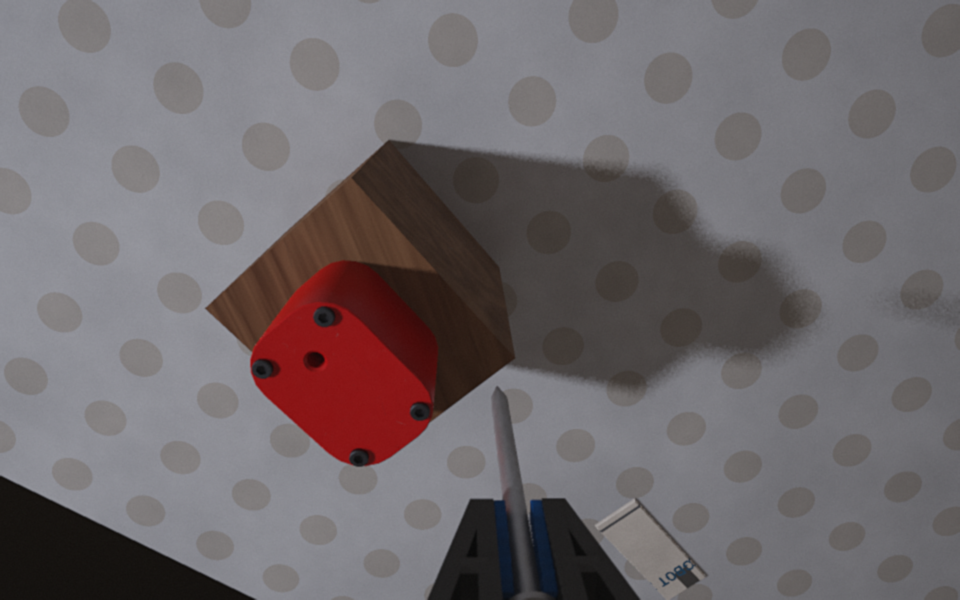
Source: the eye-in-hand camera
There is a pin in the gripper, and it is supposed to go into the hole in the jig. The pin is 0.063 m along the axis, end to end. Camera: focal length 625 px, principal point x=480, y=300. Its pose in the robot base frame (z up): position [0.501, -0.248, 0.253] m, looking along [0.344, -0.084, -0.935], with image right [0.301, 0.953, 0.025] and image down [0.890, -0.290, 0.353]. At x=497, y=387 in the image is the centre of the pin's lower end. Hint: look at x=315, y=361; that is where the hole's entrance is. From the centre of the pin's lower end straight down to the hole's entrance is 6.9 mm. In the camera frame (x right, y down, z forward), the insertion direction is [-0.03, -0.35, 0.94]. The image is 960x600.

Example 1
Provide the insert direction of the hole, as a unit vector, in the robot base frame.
[0.00, 0.00, -1.00]

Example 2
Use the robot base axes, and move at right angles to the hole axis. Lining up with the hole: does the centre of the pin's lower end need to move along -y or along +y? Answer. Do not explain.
-y

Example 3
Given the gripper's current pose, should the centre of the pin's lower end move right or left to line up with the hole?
Left

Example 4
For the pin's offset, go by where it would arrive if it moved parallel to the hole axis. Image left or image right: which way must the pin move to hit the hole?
Image left

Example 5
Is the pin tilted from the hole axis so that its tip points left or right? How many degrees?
Left, 1°

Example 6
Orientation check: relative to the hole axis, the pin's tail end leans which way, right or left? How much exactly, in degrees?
Right, 1°

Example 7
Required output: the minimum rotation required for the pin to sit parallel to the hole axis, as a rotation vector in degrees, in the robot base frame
[1, -1, 0]

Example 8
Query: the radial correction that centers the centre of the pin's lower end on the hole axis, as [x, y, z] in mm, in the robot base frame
[-16.1, -39.1, 0.0]

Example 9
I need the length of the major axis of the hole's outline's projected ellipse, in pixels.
18 px

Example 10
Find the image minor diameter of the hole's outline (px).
16 px

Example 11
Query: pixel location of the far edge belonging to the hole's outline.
x=314, y=369

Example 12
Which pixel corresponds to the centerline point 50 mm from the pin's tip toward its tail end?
x=520, y=548

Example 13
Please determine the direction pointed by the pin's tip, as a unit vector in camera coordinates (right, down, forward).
[-0.05, -0.36, 0.93]

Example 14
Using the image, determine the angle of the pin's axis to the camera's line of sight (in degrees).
29°

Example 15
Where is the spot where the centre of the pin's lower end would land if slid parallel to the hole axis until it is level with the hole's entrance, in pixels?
x=495, y=372
